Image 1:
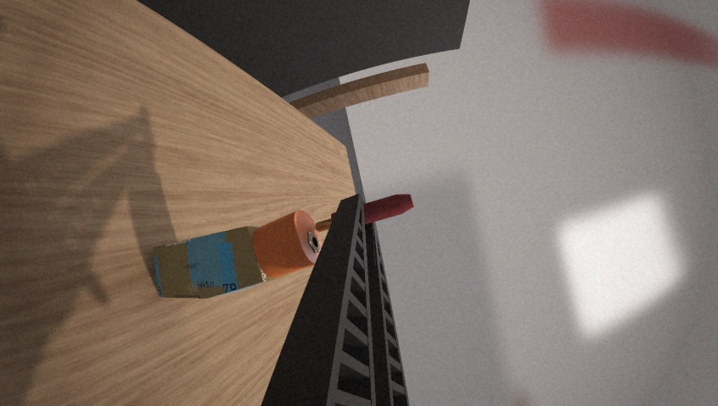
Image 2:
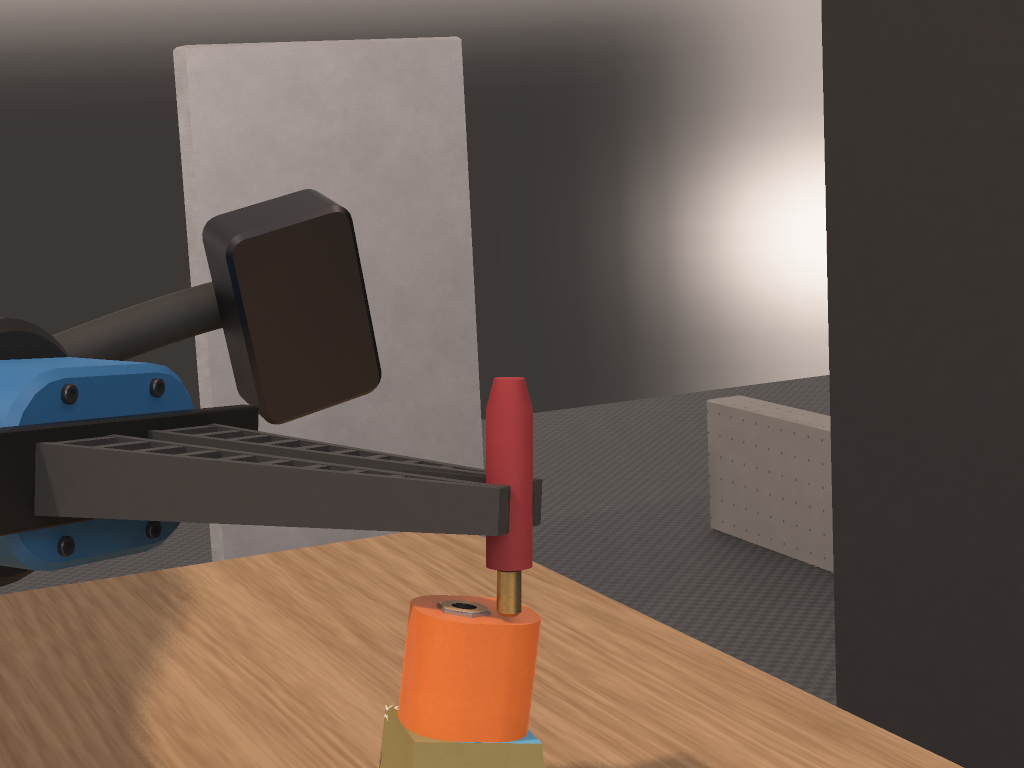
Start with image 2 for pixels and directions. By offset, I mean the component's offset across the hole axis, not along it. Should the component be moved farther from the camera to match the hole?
Yes
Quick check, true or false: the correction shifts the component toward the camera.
False
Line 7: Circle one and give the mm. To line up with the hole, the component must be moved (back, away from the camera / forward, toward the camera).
Back, away from the camera, 5.0 mm
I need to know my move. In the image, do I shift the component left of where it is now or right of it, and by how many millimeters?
Left of it, 10.2 mm
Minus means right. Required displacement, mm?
10.2 mm
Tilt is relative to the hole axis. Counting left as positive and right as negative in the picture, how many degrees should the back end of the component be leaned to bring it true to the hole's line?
-6.4°
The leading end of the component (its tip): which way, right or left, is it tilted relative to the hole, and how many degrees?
Right, 6.4°
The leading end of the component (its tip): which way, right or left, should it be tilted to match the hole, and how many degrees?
Left, 6.4°
